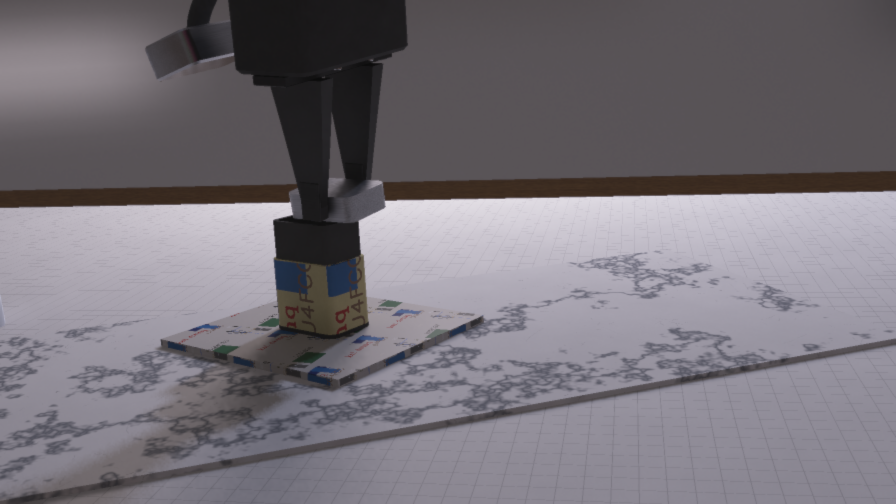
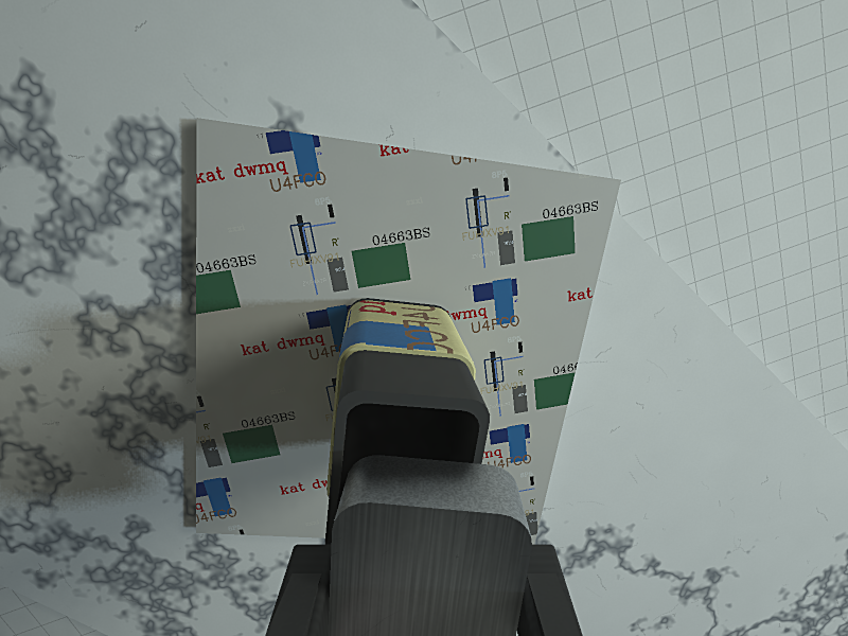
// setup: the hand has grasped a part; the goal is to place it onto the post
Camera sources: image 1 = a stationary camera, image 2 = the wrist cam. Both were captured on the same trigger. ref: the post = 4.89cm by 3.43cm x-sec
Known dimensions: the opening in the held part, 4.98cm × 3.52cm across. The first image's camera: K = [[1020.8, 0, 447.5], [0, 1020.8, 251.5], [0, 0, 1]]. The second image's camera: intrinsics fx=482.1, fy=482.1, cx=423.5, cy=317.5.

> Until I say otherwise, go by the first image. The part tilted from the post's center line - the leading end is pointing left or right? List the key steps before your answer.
Leading end at [339, 212]
10 mm back along its center line: [337, 197]
If it were straight, that would be at [338, 196]
The difference has a component of 1.2 px left
At about 1.58 px/mm, that's 1.2 / 1.58 = 0.8 mm
Its back end leans asin(0.8 / 10) = 5° that way, so its leading end points right
Final answer: Right
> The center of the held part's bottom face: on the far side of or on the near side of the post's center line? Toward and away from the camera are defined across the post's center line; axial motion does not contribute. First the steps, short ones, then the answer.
The first image: leading end at [339, 212], post at [315, 218]
The second image: leading end at [424, 557], post at [404, 490]
Let g be the gap along the axis, d the offset away from the first image's camera, and s the offset to the right in the first image
s ≈ 15.4 mm
In the first image it looks 2.9 mm out along the axis: 0.98 g + 0.18 d = 2.9
In the second image it looks 3.4 mm across the axis (right is positive): 0.84 d + 0.54 s = 3.4
Solving: g = 4.0 mm, d = -5.9 mm
Final answer: Near side
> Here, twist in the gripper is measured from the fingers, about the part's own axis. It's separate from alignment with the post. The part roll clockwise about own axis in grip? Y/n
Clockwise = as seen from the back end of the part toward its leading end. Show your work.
Across its leading end, its midline runs from [308, 209] to [372, 214]
Square in the fingers, that would run from [305, 210] to [374, 213]
So it's rolled about 5° clockwise
Final answer: Yes
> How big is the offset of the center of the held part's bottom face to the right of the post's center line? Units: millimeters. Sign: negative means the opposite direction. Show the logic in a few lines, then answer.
Leading end at [339, 212], post at [315, 218]
Gap along the axis ≈ 4.1 mm
Pushed straight on, it lands at [339, 218]
Its miss has a component of 24.2 px right
Scale that way ≈ 1.57 px/mm
Offset = 24.2 / 1.57 = 15.4 mm
Final answer: 15.4
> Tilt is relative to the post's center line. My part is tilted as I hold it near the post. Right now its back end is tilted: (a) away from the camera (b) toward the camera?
b
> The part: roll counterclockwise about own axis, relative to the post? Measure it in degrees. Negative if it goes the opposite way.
3
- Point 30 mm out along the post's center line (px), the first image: [311, 172]
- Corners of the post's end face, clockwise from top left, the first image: [269, 220], [307, 211], [361, 216], [324, 226]
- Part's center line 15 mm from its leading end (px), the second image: [423, 612]
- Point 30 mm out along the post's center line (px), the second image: [414, 598]
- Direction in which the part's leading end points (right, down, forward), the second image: [0.02, -0.28, 0.96]
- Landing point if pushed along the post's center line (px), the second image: [423, 544]
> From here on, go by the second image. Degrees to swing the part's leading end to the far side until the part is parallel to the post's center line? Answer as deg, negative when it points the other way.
-1
